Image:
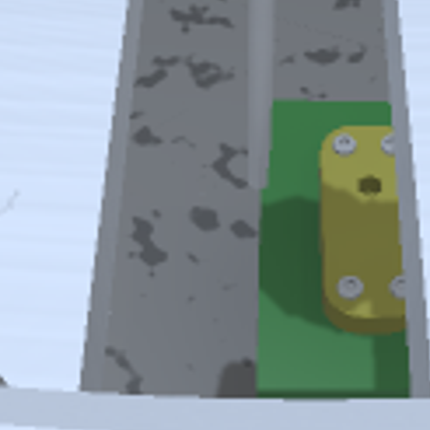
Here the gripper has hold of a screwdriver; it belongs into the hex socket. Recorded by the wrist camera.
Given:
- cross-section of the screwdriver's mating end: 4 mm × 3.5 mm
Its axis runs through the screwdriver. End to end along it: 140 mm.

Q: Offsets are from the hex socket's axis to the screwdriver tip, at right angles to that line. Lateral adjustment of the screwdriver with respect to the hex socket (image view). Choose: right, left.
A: Right

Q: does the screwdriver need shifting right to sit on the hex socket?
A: yes

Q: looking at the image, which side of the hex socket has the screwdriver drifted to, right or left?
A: left

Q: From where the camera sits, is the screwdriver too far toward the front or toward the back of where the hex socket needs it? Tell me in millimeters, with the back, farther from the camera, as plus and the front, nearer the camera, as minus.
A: -2.5 mm

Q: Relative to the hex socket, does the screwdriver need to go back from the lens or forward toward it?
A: Back from the lens, 2.5 mm.
